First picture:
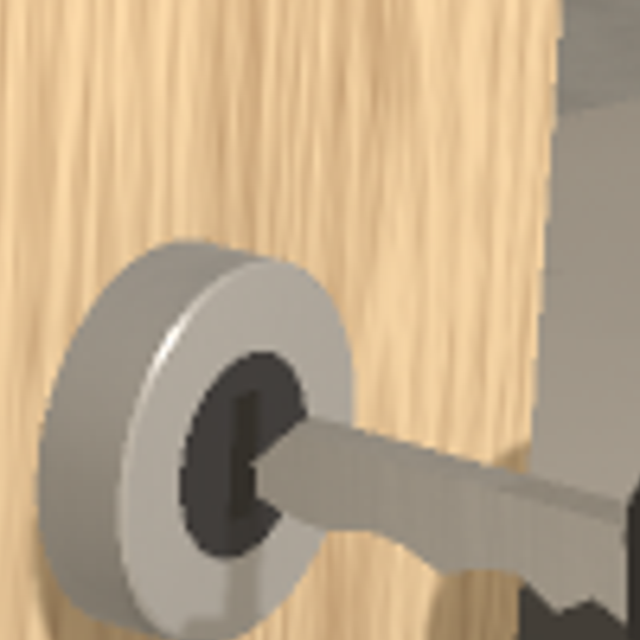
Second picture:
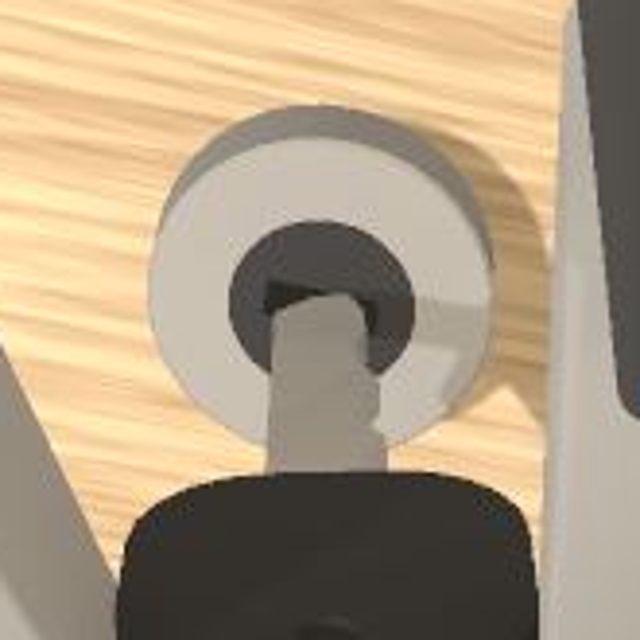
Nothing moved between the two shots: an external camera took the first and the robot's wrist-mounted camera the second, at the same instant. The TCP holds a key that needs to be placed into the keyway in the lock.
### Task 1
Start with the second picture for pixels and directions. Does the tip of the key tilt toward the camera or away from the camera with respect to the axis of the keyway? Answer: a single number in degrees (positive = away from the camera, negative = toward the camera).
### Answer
2
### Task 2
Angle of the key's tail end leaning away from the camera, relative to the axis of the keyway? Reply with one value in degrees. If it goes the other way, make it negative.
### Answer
-2
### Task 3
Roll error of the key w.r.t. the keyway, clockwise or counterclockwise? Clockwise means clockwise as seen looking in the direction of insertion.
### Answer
Counterclockwise
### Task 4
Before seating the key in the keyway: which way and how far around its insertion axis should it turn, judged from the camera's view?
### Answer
clockwise 14°
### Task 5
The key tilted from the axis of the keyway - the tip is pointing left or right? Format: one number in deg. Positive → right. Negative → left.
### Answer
-2
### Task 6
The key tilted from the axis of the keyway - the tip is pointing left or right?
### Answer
Left
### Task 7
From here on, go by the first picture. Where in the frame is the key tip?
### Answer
(266, 470)
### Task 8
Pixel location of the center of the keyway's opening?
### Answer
(243, 455)
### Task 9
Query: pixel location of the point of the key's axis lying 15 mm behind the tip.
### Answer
(449, 521)
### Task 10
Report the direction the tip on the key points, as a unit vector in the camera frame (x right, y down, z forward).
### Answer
[-0.78, -0.22, 0.59]
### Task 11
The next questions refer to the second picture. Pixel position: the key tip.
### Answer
(333, 312)
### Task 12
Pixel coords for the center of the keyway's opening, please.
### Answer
(322, 308)
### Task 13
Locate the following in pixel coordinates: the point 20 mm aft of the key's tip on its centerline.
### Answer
(332, 427)
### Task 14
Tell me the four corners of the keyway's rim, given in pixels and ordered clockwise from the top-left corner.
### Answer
(268, 278), (382, 303), (375, 337), (261, 313)
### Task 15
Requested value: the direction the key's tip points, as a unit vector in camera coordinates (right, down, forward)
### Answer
[-0.09, -0.57, 0.82]
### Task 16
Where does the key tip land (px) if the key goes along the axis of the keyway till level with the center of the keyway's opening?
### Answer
(334, 303)
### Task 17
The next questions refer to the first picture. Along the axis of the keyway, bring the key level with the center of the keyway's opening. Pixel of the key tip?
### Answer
(248, 465)
